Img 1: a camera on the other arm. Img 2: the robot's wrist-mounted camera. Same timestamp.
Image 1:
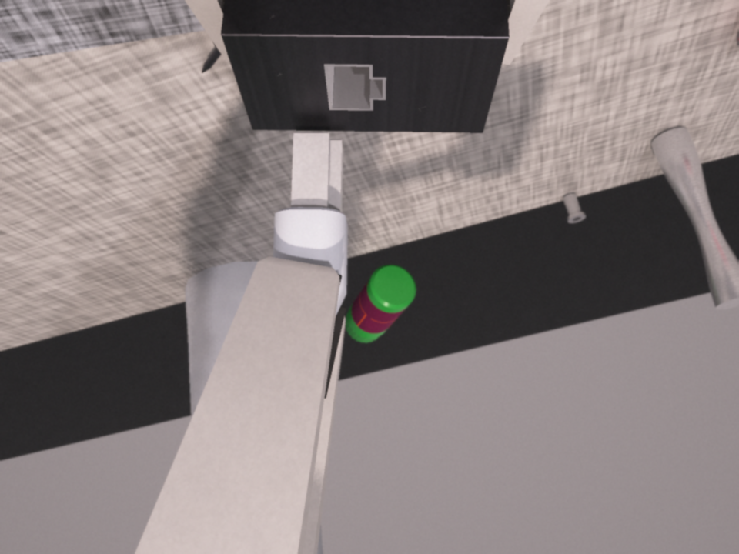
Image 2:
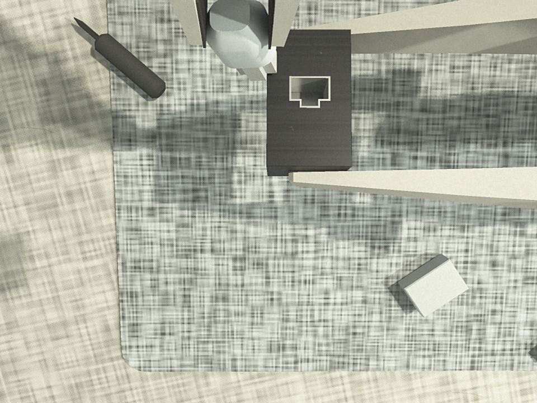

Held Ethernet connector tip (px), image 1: (314, 143)
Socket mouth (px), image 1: (349, 88)
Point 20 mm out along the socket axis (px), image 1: (345, 193)
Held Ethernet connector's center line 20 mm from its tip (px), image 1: (311, 243)
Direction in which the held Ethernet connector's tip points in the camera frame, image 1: [0.01, -0.99, 0.17]
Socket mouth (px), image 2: (309, 88)
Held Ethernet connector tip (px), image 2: (258, 63)
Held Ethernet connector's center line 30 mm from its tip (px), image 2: (234, 23)
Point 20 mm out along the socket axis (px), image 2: (315, 66)
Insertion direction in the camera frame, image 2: [0.01, 0.07, 1.00]
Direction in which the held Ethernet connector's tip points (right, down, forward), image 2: [0.18, 0.06, 0.98]
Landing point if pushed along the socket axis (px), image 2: (258, 65)
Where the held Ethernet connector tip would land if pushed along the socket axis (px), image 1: (314, 138)
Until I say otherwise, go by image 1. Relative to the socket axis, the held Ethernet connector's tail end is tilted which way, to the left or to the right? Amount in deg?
Right, 1°
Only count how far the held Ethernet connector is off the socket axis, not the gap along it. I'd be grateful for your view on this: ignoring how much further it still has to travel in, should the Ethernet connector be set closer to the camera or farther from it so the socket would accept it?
closer
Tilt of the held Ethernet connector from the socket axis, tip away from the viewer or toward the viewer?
Toward
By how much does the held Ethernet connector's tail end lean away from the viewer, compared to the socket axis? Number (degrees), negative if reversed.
10
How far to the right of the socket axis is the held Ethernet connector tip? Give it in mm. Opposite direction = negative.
-6
